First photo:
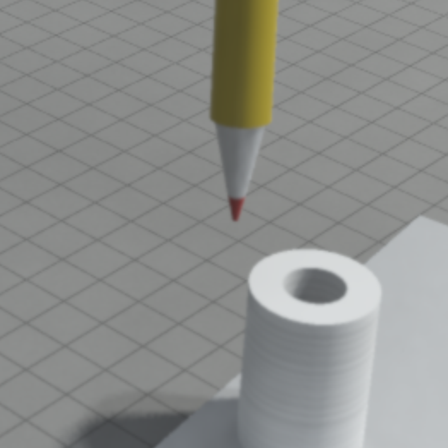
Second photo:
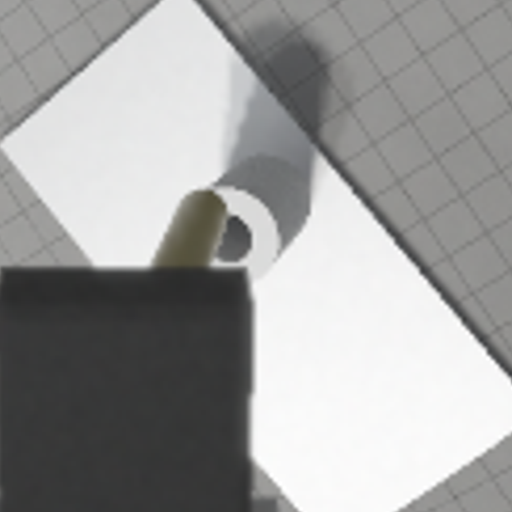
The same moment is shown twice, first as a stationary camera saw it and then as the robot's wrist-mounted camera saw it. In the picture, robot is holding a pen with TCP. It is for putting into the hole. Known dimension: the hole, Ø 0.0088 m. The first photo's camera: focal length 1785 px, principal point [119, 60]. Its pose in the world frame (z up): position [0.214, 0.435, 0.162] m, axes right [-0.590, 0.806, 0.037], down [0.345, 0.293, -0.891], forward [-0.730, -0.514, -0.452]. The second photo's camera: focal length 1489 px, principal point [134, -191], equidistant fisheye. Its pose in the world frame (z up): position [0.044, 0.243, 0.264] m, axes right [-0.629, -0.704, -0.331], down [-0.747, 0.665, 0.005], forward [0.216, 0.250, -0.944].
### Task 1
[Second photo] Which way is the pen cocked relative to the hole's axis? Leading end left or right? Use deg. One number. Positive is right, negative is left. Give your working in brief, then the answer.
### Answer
Leading end at [213, 188]
30 mm back along its center line: [188, 246]
If it were straight, that would be at [154, 238]
The difference has a component of 33.9 px right
At about 6.7 px/mm, that's 33.9 / 6.7 = 5.1 mm
Its tail end leans asin(5.1 / 30) = 10° that way, so its leading end points left
Answer: -10
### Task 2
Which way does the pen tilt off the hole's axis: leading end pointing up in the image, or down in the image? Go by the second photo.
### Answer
Up
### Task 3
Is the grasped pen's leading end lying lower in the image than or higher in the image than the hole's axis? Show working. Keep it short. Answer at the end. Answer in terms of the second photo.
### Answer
Leading end at [213, 188], hole at [227, 238]
Gap along the axis ≈ 11.1 mm
Pushed straight in, it lands at [231, 172]
Its miss has a component of 66.8 px up in the image
Scale that way ≈ 5.67 px/mm
Offset = 66.8 / 5.67 = 11.8 mm
Answer: Higher
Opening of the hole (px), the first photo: [314, 285]
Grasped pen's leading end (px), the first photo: [235, 220]
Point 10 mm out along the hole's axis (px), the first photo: [321, 222]
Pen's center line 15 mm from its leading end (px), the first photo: [240, 111]
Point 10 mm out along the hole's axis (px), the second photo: [211, 255]
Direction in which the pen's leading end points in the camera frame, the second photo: [0.17, -0.03, 0.99]
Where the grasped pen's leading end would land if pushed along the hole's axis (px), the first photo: [229, 291]
